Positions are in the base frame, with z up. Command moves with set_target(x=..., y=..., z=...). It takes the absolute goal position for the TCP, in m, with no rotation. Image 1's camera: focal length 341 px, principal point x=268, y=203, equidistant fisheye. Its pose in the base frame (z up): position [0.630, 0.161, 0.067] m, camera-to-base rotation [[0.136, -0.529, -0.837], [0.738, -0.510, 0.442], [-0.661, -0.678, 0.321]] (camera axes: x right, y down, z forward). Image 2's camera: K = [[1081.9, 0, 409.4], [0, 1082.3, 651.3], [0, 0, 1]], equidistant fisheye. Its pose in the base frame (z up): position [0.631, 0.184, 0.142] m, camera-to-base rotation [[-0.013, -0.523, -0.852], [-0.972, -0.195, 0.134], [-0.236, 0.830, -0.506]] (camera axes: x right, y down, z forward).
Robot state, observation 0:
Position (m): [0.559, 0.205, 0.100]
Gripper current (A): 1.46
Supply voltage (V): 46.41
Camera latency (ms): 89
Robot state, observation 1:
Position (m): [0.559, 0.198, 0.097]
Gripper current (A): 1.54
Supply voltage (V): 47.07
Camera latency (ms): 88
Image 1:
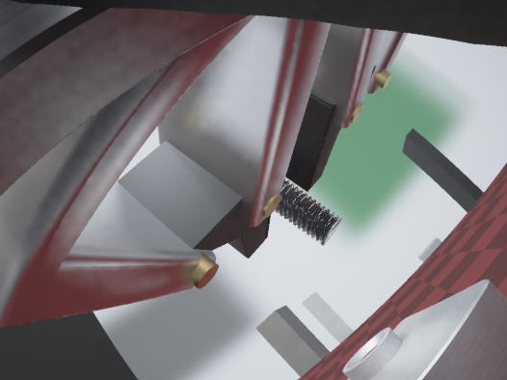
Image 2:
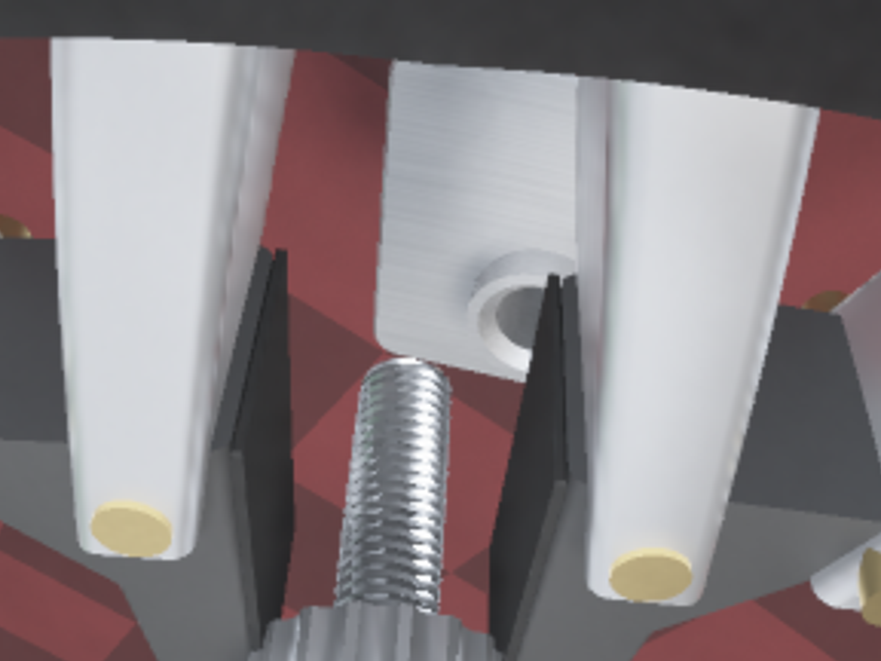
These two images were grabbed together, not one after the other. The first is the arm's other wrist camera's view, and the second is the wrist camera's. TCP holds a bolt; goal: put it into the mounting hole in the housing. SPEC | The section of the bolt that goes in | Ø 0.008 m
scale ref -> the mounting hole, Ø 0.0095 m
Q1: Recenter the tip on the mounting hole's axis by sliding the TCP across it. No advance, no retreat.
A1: set_target(x=0.545, y=0.190, z=0.097)
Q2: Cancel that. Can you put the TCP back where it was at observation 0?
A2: set_target(x=0.559, y=0.205, z=0.100)
